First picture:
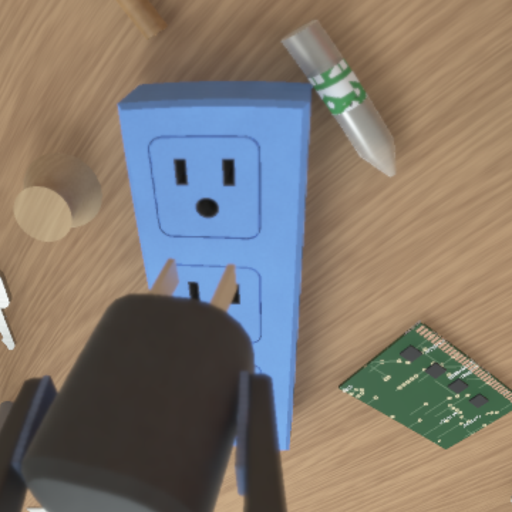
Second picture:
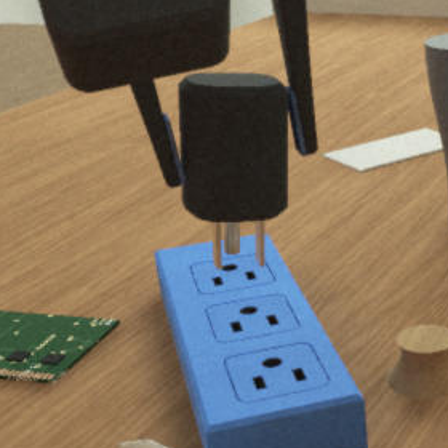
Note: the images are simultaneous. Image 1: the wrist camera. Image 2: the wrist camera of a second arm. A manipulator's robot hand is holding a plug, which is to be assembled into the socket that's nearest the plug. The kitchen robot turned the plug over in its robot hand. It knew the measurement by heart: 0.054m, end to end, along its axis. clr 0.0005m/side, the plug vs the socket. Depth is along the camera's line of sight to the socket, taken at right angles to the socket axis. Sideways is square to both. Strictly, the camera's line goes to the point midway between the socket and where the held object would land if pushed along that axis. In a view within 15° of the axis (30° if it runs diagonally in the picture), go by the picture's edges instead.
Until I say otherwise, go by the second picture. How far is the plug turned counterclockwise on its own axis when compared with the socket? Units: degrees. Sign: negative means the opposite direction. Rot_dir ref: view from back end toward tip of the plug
+1

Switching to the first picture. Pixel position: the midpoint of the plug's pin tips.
[205, 290]

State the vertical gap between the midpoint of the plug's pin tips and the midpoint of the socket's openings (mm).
37.9 mm

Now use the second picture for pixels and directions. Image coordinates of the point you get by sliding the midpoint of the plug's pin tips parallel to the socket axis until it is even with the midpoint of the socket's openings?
[250, 368]

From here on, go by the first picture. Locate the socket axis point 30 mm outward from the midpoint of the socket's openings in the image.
[178, 250]

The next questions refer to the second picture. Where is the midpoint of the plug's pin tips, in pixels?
[235, 259]

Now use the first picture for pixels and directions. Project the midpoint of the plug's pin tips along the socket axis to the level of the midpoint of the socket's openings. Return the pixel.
[233, 205]

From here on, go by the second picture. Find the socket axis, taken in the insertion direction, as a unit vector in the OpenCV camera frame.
[0.04, 0.90, 0.44]

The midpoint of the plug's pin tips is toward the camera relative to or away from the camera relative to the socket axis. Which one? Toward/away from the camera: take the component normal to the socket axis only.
Away

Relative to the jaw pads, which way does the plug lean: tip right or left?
Left

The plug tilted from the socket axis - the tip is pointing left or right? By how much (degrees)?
Left, 6 deg

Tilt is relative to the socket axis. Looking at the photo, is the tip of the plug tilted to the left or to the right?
To the left.

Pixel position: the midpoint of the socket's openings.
[275, 371]

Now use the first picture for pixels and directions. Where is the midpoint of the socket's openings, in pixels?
[205, 189]

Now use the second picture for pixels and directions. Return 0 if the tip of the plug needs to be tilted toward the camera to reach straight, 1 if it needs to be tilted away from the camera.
1

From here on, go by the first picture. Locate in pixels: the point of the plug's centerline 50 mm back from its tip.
[115, 499]
